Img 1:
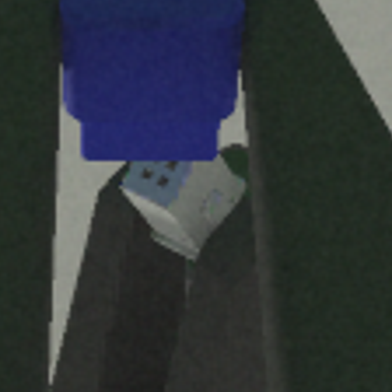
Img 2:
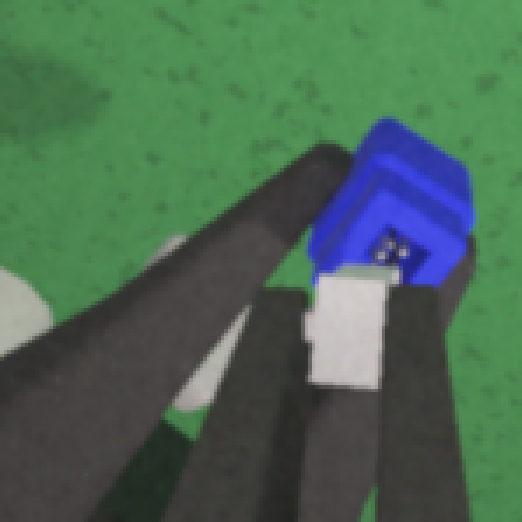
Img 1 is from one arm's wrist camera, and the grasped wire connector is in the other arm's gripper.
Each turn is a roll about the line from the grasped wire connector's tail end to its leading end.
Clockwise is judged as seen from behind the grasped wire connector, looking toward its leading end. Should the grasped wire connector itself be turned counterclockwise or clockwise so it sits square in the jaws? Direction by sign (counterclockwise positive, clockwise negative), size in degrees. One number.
6
